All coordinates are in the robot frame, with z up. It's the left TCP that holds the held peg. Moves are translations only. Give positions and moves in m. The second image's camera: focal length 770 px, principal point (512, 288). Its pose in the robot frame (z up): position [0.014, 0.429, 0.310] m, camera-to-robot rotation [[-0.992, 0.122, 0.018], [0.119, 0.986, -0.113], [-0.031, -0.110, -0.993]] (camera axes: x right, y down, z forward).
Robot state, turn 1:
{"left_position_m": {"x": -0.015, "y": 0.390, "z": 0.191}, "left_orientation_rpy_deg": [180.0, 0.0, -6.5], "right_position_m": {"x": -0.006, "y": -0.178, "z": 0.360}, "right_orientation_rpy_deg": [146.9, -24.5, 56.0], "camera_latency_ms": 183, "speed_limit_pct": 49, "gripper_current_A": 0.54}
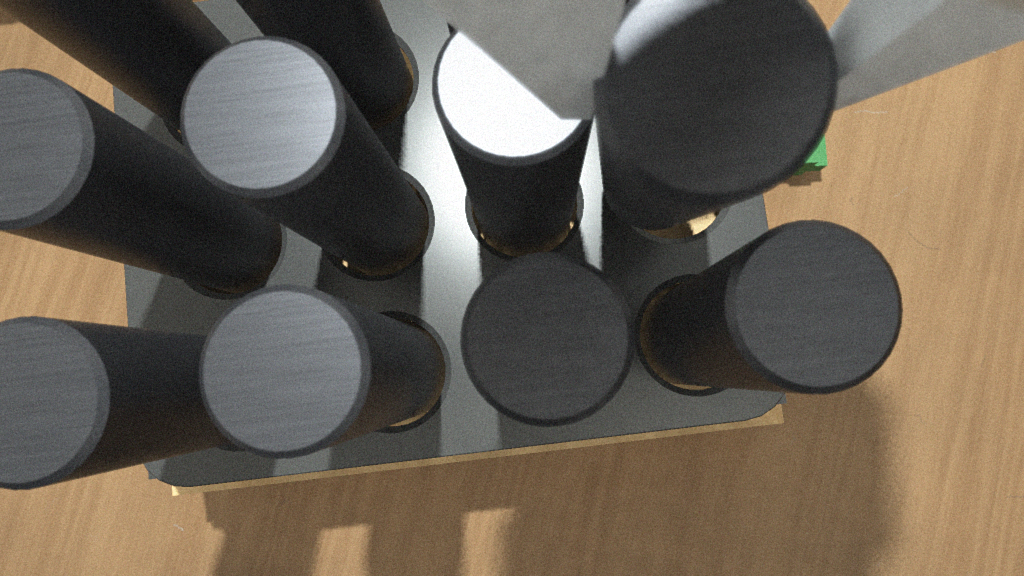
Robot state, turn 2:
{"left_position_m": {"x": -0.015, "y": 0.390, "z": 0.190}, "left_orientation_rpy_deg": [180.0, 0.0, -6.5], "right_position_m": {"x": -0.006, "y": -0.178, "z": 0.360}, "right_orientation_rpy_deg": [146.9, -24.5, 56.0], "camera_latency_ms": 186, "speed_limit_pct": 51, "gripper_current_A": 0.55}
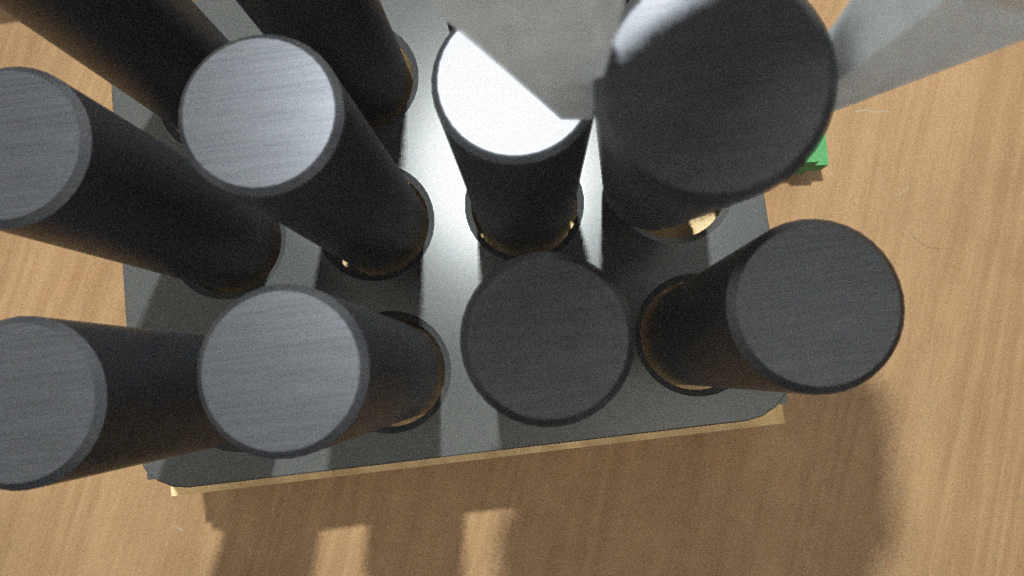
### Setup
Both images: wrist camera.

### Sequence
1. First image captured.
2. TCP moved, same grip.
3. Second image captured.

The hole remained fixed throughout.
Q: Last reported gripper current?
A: 0.55 A
